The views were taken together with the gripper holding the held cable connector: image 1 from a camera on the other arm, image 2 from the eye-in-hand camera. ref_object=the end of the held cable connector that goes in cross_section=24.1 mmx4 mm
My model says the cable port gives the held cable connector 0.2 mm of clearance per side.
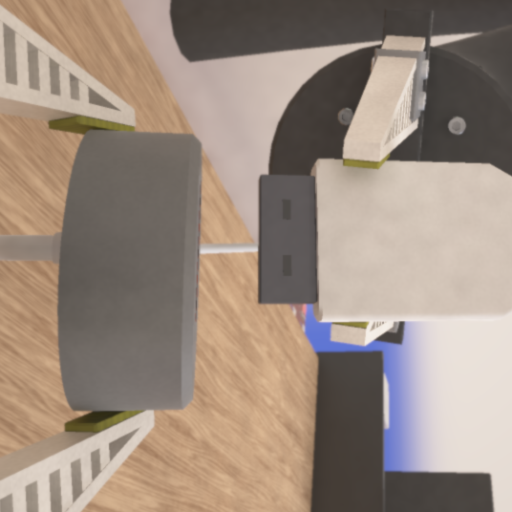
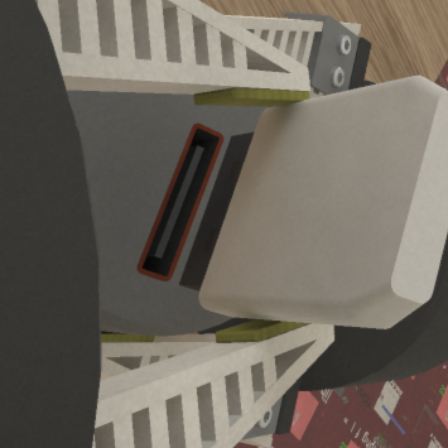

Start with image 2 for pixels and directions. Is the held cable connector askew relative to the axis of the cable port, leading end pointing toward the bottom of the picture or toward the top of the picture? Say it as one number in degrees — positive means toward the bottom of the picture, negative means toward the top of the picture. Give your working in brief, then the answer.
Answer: Leading end at [216, 212]
50 mm back along its center line: [423, 195]
If it were straight, that would be at [428, 192]
The difference has a component of 2.3 px toward the bottom of the picture
At about 8.48 px/mm, that's 2.3 / 8.48 = 0.3 mm
Its back end leans asin(0.3 / 50) = 0° that way
Final answer: 0
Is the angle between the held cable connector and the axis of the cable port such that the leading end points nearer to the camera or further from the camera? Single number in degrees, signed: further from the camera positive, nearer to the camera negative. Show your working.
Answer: If it were straight, the held cable connector would be seen about 28° from end-on
It's seen about 27° from end-on
Its back end leans 28 - 27 = 1° nearer to the camera, so its leading end points further from the camera
Final answer: 1
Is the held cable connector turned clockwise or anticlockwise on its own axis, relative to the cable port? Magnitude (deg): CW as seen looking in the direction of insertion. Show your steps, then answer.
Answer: Across its leading end, its midline runs from [190, 288] to [241, 140]
Matched to the cable port, that would run from [188, 288] to [243, 141]
So it's rolled about 1° anticlockwise
Final answer: 1° anticlockwise
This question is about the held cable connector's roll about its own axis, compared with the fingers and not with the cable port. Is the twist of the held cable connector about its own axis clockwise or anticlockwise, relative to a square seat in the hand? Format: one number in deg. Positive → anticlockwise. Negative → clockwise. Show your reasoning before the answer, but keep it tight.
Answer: Across its leading end, its midline runs from [190, 288] to [241, 140]
Square in the fingers, that would run from [223, 290] to [209, 134]
So it's rolled about 26° clockwise
Final answer: -26
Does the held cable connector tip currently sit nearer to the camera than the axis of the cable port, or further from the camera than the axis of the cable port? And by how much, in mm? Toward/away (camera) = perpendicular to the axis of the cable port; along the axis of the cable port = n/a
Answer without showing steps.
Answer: 0.2 mm nearer
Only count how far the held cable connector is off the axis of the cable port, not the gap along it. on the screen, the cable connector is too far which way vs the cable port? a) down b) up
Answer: a
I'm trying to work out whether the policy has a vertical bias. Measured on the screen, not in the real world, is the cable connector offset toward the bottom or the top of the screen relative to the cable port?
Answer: Bottom
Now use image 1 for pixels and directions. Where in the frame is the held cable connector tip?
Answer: [258, 238]
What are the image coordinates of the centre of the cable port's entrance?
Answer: [198, 250]
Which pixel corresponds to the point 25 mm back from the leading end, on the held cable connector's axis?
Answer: [387, 240]
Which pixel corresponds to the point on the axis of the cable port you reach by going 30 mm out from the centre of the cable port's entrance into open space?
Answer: [355, 253]
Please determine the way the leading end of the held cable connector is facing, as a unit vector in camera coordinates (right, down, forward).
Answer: [-0.99, -0.02, -0.16]
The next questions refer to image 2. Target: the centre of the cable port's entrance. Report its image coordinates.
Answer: [182, 200]
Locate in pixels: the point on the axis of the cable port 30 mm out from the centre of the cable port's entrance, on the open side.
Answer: [283, 188]
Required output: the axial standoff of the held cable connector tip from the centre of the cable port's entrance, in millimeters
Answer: 11.2
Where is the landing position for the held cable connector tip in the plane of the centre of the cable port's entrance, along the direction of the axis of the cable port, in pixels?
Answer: [182, 215]
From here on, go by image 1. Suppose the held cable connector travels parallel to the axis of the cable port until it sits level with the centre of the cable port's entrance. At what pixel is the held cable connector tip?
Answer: [198, 237]
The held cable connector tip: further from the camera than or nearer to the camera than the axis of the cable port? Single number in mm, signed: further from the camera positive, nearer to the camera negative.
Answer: -0.5
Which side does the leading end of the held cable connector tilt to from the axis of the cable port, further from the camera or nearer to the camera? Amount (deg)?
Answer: 1° nearer
